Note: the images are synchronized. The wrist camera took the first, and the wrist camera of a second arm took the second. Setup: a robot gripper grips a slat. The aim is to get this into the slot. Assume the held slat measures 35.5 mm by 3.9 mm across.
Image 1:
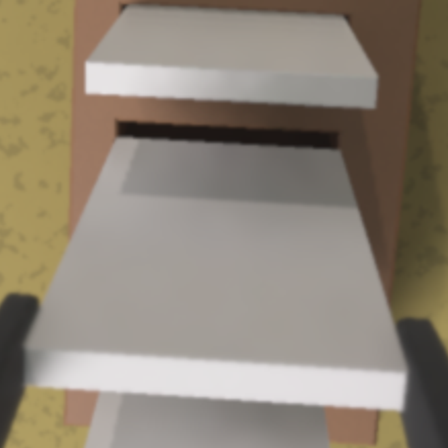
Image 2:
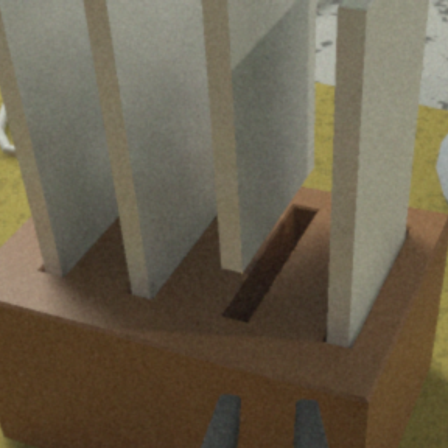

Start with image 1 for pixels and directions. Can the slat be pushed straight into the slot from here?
Yes. It's lined up and straight, so push it straight in.
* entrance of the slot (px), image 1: [227, 142]
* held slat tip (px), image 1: [227, 155]
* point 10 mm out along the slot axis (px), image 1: [226, 155]
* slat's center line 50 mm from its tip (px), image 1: [221, 243]
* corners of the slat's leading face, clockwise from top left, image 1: [116, 137], [339, 150], [337, 174], [115, 161]
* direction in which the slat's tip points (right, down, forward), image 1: [0.06, -0.30, 0.95]
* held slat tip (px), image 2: [270, 215]
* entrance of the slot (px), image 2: [272, 258]
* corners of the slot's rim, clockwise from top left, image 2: [293, 205], [317, 209], [247, 321], [220, 314]
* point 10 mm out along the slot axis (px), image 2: [271, 214]
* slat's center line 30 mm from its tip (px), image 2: [266, 57]
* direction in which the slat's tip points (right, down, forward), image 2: [0.05, 0.72, 0.70]
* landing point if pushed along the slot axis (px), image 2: [271, 259]
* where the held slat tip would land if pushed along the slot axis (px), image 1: [227, 142]
